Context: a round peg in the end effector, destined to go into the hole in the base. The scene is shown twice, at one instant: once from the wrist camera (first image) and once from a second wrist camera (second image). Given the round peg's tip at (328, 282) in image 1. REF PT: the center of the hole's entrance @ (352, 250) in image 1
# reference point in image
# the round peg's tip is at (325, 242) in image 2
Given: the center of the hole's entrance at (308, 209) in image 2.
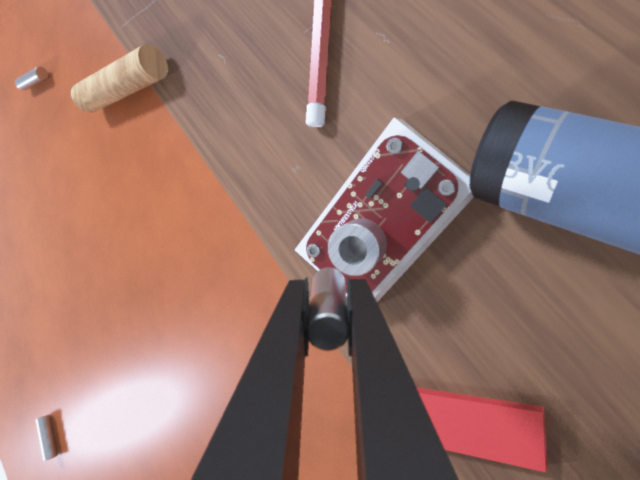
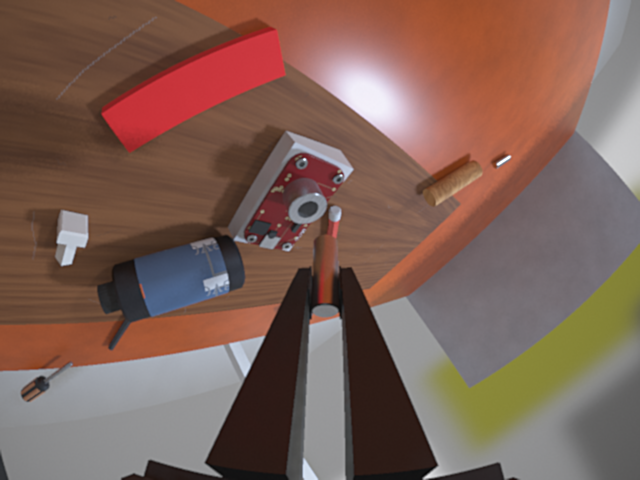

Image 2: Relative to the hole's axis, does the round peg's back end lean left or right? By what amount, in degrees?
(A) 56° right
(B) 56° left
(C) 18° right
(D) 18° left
D

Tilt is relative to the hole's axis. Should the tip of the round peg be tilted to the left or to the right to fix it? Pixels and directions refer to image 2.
The tip should be tilted to the left.

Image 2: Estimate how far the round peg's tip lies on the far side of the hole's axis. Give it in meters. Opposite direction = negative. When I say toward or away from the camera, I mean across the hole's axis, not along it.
-0.0046

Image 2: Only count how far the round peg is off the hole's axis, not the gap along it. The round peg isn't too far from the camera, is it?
No, it isn't.

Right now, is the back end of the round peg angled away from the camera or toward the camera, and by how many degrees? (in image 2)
Toward the camera, 9 degrees

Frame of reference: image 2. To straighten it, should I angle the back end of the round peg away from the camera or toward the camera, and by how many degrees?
Away from the camera, 9 degrees
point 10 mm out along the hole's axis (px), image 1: (344, 256)
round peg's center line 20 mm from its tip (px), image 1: (328, 307)
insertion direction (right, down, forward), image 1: [0.37, -0.20, 0.91]
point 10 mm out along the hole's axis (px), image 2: (314, 222)
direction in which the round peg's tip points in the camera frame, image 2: [0.01, -0.73, 0.68]
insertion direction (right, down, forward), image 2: [-0.33, -0.72, 0.61]
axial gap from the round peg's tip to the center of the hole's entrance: 0.0276 m
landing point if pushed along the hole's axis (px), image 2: (307, 203)
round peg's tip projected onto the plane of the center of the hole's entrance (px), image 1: (352, 261)
